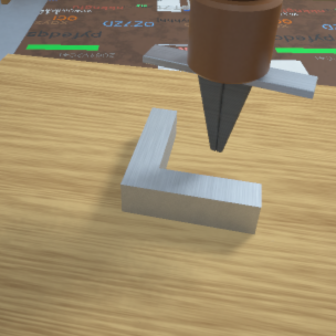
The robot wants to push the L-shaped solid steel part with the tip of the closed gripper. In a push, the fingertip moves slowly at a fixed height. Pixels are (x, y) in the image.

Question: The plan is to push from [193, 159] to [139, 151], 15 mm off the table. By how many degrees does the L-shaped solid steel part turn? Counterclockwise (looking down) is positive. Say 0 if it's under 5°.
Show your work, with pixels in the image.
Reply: In the image, it goes mostly left.
The center of mass is at [173, 173].
The push's line passes above the center of mass.
Pushing left, above the center of mass, turns it counterclockwise.
Answer: 21
